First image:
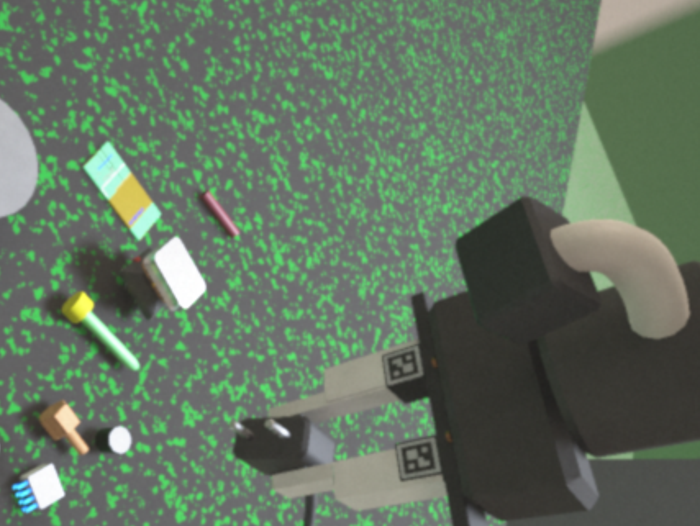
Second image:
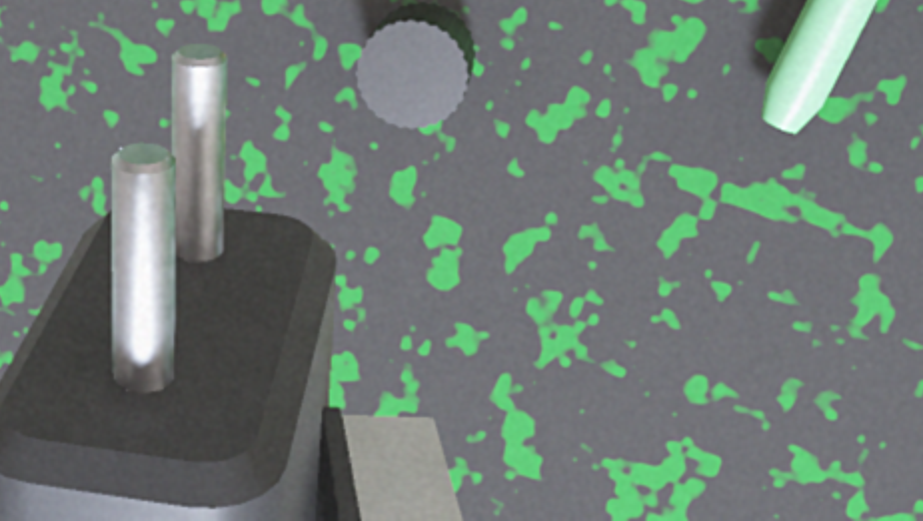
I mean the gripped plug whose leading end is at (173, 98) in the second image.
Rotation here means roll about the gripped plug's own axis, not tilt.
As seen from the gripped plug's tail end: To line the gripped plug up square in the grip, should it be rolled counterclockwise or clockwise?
clockwise
